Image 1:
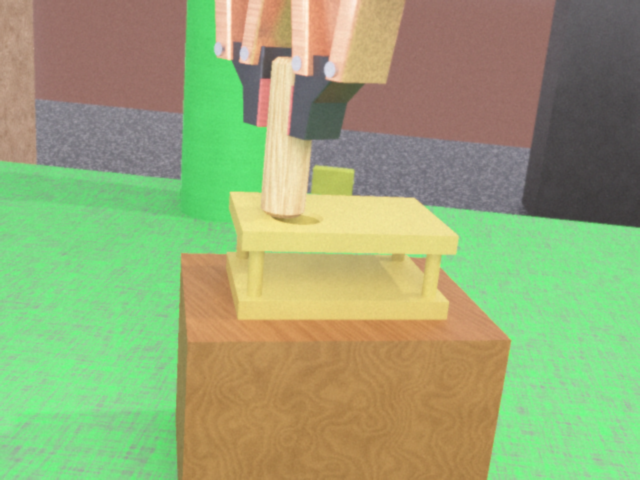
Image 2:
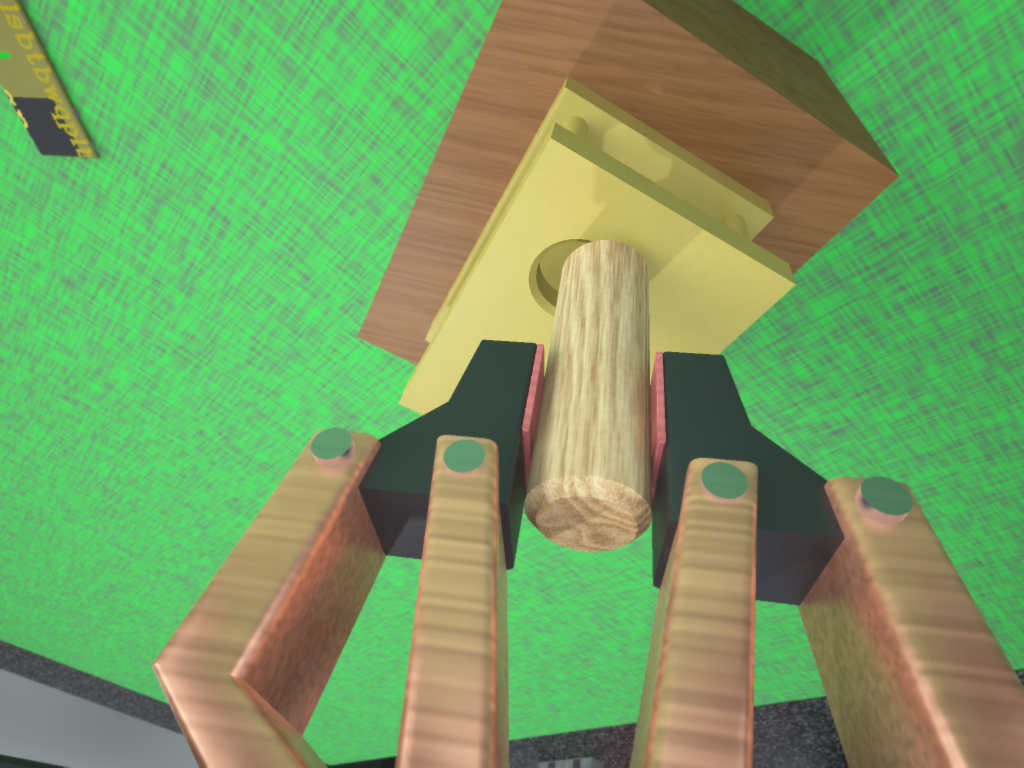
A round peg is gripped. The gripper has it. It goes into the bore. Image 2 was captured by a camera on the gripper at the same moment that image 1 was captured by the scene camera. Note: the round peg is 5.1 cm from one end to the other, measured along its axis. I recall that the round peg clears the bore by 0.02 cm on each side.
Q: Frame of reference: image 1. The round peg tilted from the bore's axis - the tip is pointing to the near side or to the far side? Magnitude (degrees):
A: 1° to the near side
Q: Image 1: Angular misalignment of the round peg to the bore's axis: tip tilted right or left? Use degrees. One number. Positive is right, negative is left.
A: -1
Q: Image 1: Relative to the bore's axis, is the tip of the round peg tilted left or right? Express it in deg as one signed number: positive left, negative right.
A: 1
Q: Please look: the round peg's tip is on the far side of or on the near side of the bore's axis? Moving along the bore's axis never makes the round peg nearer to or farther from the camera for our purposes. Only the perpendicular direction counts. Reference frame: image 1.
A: Far side
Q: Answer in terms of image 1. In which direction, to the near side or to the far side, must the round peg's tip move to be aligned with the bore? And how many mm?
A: 1.9 mm to the near side
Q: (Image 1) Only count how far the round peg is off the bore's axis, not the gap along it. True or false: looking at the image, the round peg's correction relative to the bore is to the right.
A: True
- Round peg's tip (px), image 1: (282, 213)
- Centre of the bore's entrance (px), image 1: (297, 217)
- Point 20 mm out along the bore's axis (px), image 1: (301, 158)
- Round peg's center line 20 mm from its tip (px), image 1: (287, 155)
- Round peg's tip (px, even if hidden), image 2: (604, 272)
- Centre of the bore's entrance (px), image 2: (577, 282)
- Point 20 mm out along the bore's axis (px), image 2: (567, 355)
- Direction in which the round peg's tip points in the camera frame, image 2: [0.15, -0.70, 0.69]
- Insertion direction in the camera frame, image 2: [0.16, -0.69, 0.71]
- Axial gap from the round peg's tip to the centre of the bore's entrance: 0.3 mm
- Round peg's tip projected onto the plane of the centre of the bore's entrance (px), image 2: (605, 271)
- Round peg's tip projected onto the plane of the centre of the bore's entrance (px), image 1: (282, 214)
